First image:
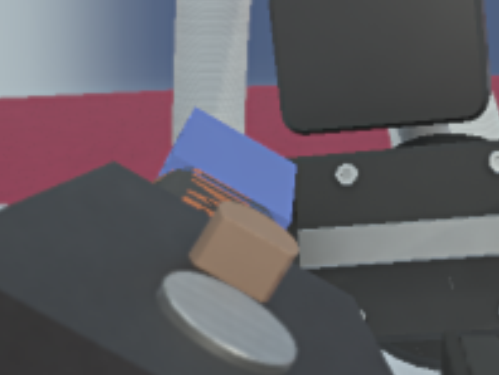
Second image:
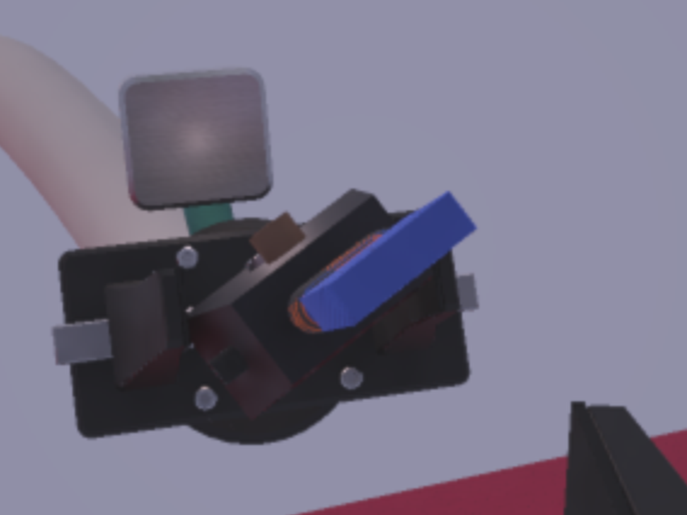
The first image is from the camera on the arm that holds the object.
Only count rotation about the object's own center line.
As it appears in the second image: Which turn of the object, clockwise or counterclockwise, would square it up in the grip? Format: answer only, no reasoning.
clockwise

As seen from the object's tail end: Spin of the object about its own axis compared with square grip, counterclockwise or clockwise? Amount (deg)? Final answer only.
clockwise, 30.2°

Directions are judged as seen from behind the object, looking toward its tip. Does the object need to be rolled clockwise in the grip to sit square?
no

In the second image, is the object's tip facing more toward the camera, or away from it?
toward
